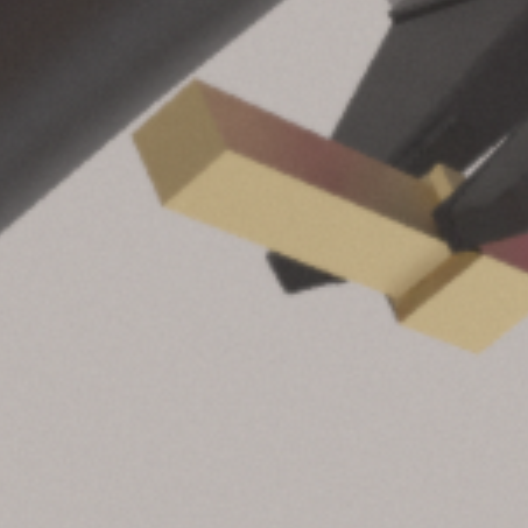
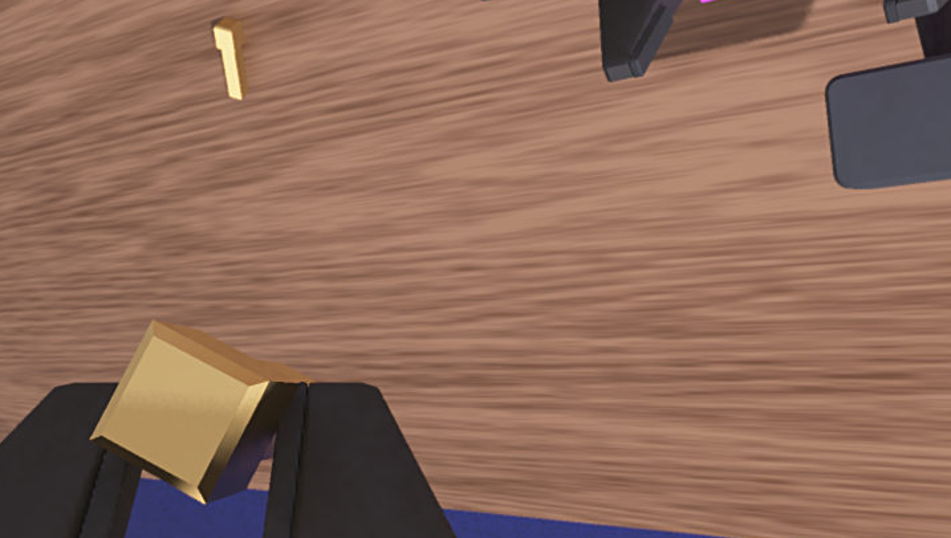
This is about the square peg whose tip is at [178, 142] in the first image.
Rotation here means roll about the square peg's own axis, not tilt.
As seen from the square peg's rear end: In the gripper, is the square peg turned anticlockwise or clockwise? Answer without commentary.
clockwise
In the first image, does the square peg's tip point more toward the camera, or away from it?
toward
